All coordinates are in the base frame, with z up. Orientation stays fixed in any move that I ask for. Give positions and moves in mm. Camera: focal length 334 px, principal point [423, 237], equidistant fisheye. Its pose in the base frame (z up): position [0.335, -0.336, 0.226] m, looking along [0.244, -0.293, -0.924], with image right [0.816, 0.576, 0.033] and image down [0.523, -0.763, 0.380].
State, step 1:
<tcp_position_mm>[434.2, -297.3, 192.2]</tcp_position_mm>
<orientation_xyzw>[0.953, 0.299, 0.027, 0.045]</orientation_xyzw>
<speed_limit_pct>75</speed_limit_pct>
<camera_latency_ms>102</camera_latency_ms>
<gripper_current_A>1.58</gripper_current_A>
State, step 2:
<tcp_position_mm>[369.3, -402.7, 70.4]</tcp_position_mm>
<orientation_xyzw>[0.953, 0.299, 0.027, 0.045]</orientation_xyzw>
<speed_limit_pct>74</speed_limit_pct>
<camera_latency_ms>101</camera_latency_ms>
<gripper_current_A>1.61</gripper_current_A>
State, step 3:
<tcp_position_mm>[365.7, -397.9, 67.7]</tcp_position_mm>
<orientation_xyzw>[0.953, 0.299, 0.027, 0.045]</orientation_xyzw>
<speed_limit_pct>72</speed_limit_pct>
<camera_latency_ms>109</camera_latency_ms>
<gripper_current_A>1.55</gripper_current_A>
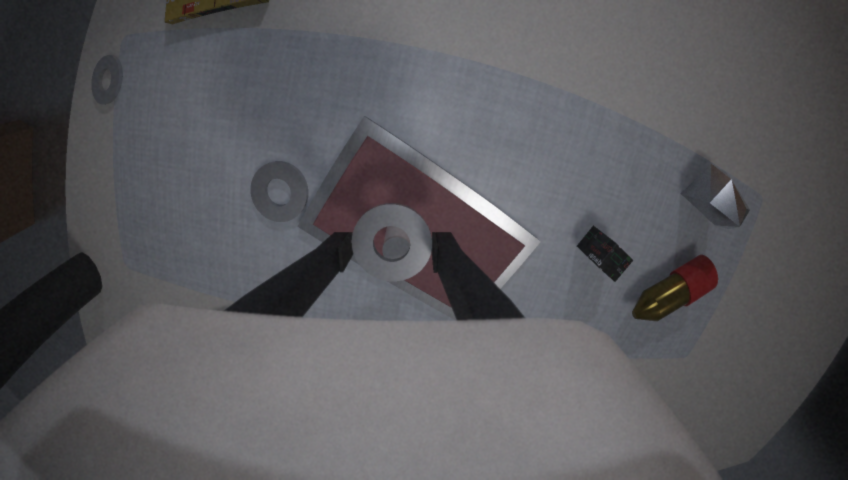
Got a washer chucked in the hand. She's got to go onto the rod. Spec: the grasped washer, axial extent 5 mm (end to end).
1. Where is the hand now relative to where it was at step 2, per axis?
[-3.6, 4.8, -2.7]
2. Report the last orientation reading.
[0.953, 0.299, 0.027, 0.045]
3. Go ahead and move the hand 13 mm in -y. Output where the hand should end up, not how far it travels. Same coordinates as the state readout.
[365.7, -410.9, 67.7]
